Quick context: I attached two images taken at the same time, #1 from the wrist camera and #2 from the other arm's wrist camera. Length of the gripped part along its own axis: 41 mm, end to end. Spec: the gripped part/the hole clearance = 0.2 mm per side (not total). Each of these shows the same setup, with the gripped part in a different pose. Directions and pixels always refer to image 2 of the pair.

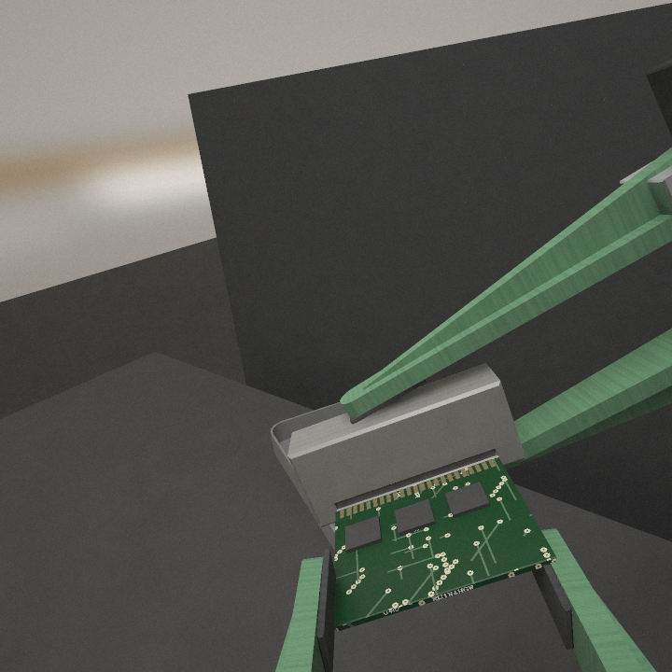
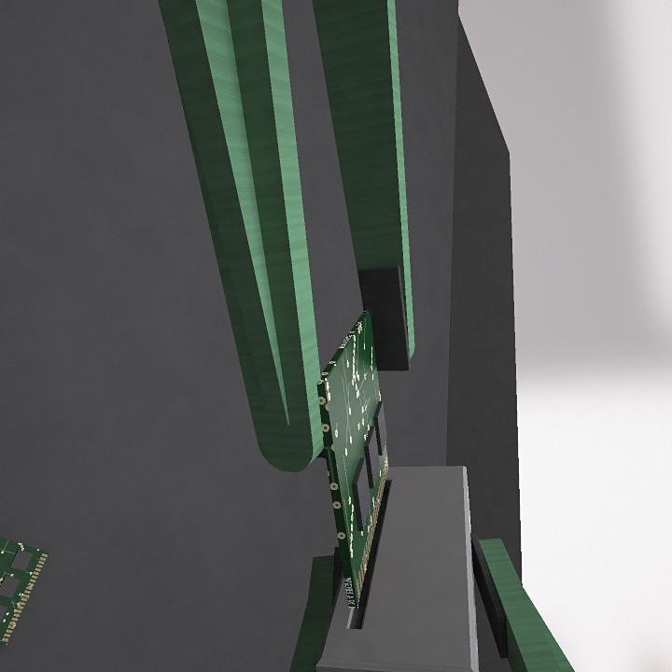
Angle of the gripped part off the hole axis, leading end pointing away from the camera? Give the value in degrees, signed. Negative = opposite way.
0
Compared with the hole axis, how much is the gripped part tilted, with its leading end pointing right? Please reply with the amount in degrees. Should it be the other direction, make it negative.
0
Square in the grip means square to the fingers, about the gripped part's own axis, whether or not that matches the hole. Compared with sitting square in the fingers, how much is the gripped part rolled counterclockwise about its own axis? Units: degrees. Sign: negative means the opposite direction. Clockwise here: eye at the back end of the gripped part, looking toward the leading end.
12
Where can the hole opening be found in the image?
x=373, y=538
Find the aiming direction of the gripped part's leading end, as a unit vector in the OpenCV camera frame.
[0.13, 0.96, 0.25]

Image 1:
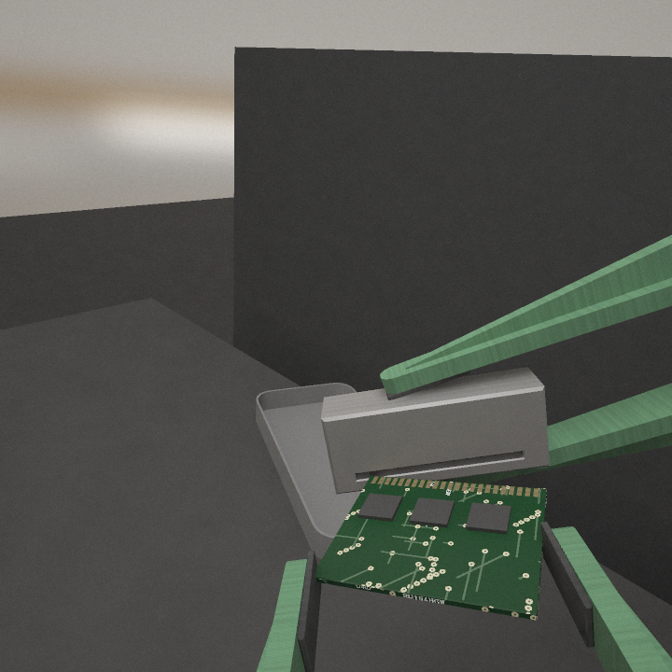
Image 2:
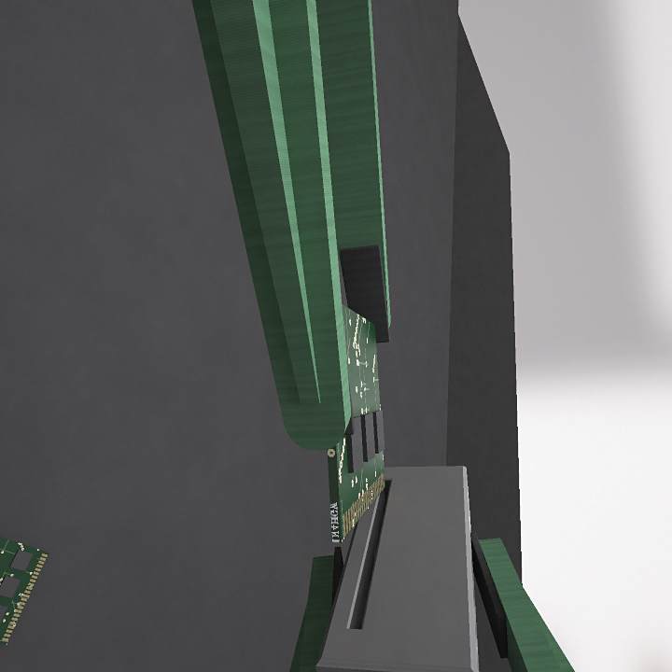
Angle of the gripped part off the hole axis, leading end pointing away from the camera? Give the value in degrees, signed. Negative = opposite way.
-21
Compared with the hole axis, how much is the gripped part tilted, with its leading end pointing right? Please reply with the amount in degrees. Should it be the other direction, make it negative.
-4
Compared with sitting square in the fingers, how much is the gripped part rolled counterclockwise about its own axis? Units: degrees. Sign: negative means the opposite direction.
0
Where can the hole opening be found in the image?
x=373, y=538
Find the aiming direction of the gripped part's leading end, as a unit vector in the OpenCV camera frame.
[0.06, 0.99, -0.11]

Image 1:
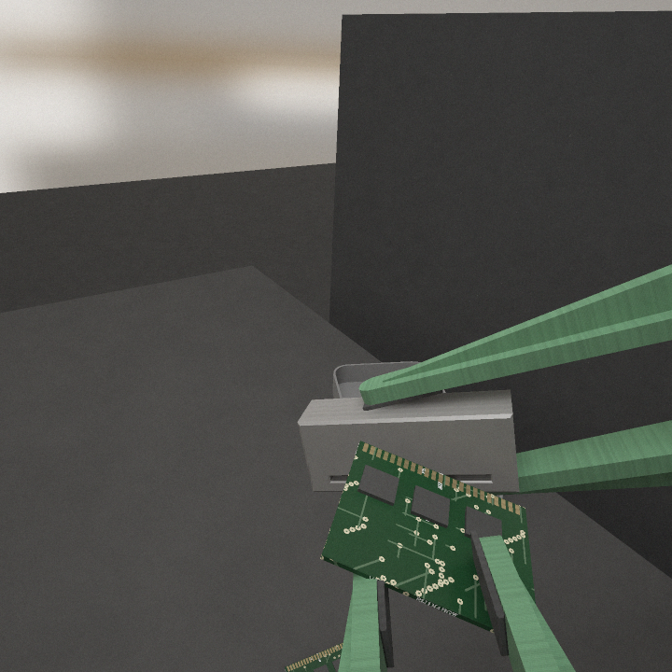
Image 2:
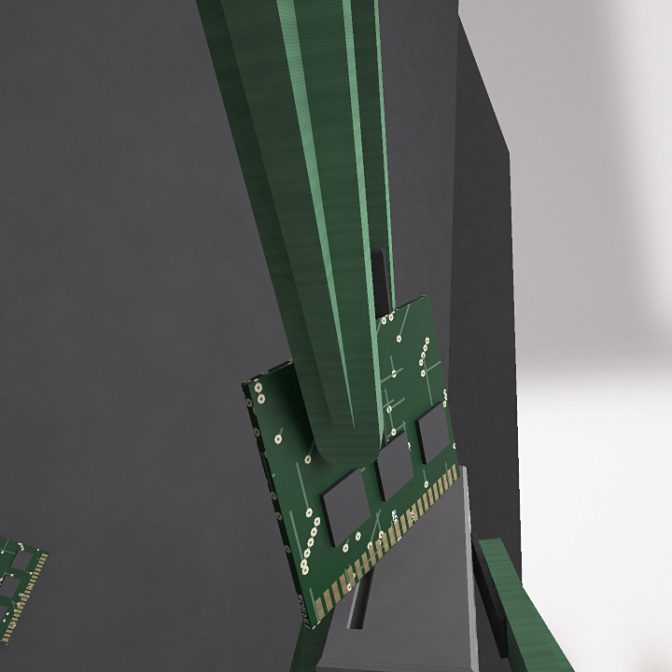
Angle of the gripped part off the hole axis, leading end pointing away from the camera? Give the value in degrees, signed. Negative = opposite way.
-1
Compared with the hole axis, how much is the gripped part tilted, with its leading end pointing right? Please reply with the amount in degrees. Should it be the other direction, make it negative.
4
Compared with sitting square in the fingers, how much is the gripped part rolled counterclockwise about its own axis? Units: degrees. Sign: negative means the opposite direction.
-28
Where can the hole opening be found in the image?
x=373, y=538
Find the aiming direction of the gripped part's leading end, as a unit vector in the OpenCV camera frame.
[0.21, 0.95, 0.23]

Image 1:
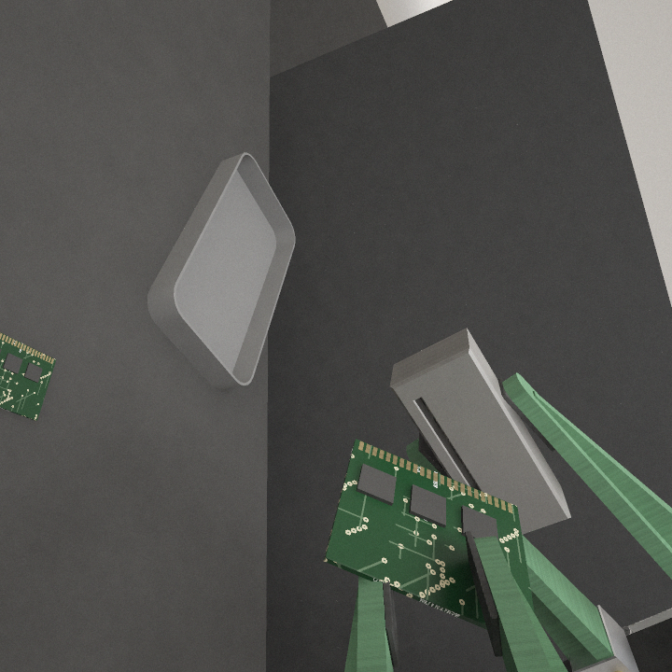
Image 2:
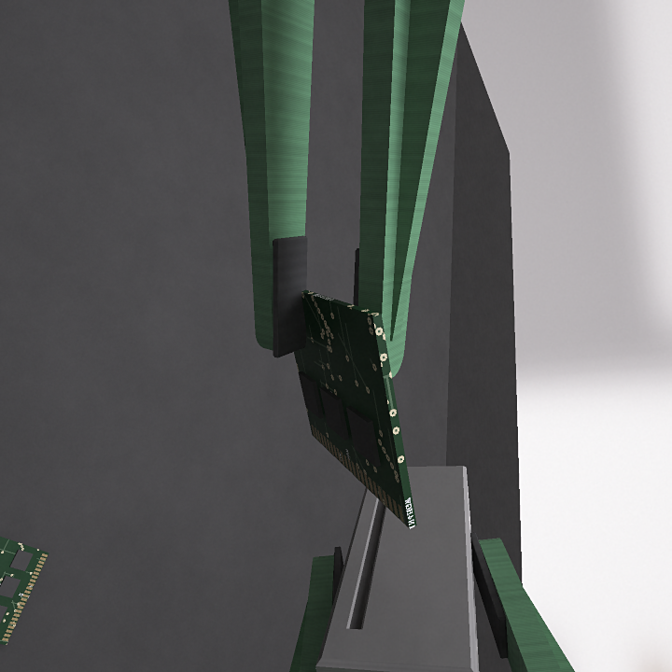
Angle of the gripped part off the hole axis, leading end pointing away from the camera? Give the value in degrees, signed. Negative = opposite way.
2
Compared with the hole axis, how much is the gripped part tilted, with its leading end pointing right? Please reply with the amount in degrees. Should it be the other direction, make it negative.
3
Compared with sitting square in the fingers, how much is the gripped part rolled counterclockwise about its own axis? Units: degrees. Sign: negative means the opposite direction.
-30
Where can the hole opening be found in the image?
x=373, y=538
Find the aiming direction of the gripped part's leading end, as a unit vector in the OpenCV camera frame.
[0.18, 0.94, 0.28]

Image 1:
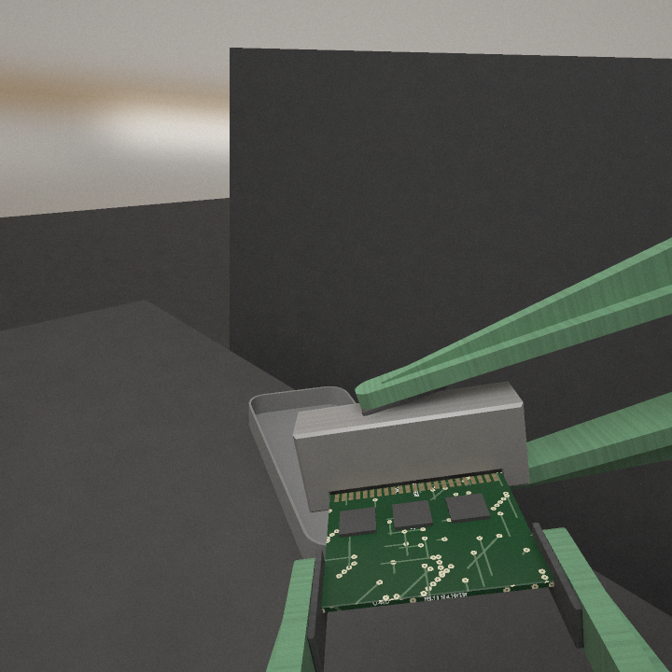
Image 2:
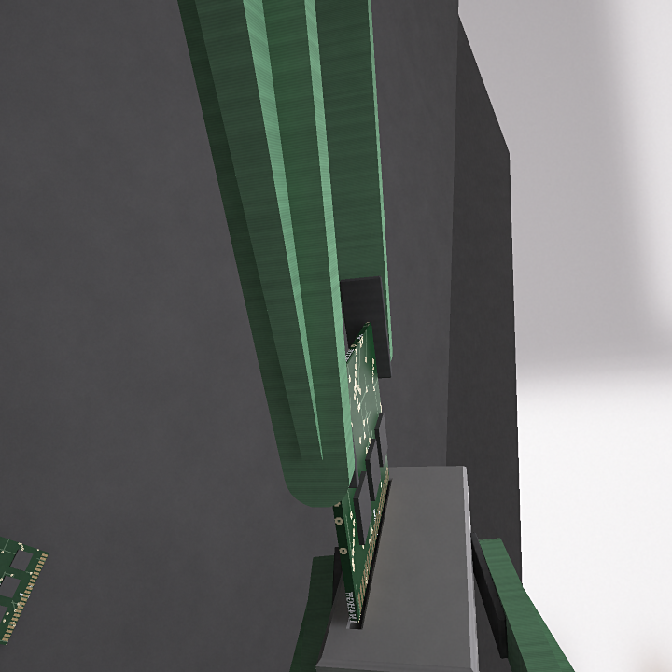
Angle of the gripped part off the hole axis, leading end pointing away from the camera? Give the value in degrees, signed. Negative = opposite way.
0
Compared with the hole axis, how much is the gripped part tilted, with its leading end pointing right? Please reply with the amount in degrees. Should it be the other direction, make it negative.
0
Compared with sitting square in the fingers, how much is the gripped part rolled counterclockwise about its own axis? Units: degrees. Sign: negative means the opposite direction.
0
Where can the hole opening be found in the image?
x=373, y=538
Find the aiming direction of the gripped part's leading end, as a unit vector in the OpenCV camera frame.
[0.13, 0.96, 0.25]
